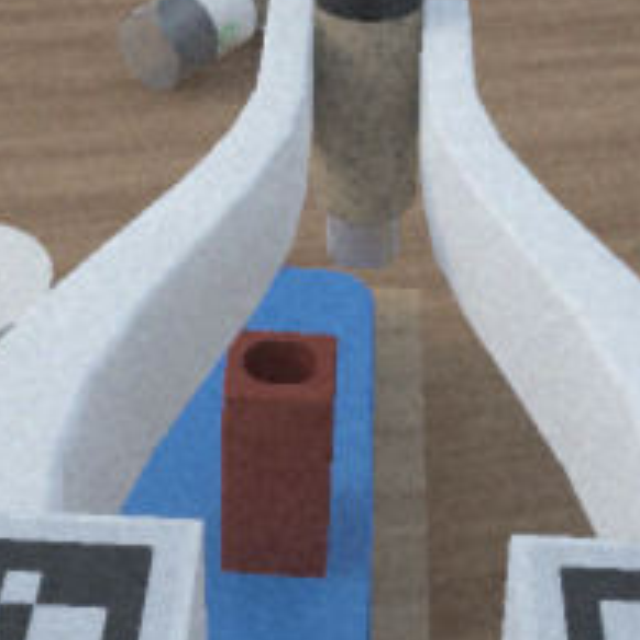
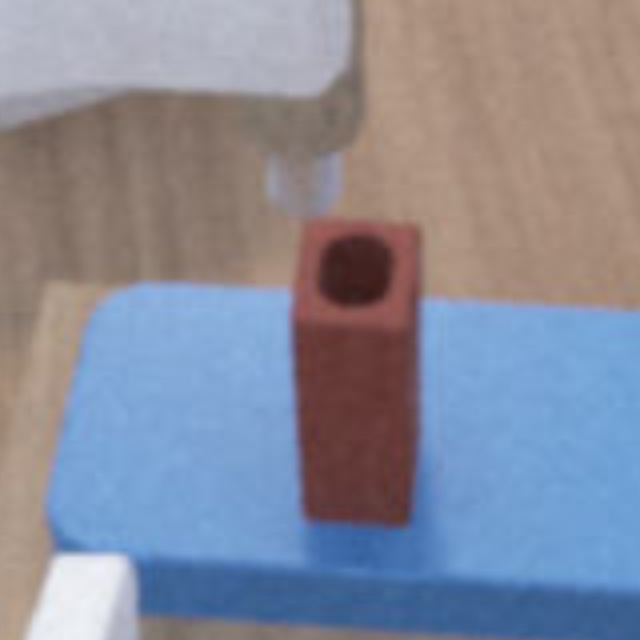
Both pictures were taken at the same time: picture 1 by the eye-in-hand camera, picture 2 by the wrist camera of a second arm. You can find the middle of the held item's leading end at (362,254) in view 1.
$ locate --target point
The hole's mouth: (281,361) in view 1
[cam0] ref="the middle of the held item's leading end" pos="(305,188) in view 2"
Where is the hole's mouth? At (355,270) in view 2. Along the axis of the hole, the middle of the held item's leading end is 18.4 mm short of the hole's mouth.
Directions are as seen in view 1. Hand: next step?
Roll the held item 4.0 deg clockwise, as seen from its rear end. Move the held item 0.83 cm left and 0.28 cm away from the camera. Then push it straight in.
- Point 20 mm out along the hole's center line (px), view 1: (285,221)
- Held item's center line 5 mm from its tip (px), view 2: (303,142)
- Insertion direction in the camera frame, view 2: [0.01, 0.67, 0.74]
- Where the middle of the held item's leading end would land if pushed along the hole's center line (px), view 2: (313,342)
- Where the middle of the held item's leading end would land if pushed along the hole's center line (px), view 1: (355,384)
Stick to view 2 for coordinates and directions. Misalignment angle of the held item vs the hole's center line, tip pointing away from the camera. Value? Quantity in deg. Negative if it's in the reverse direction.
-1.5
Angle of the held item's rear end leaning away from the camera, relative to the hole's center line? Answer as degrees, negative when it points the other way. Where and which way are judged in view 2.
1.5
